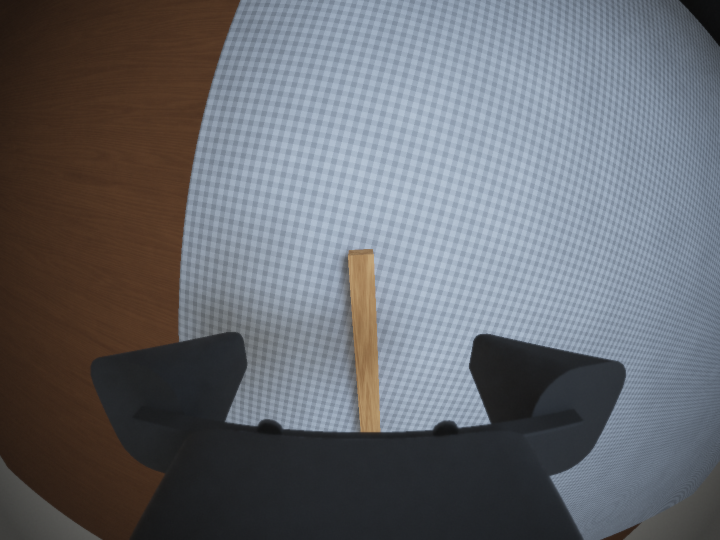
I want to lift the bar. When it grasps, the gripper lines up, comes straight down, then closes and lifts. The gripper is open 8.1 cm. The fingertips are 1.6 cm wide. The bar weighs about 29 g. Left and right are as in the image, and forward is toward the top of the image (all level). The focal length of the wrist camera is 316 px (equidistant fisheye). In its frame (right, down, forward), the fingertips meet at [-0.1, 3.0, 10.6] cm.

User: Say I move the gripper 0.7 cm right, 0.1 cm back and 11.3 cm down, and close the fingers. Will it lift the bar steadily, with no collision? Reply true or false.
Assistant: true

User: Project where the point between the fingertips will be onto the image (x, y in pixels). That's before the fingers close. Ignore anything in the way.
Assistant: [368, 270]

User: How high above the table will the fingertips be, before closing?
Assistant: 0.8 cm
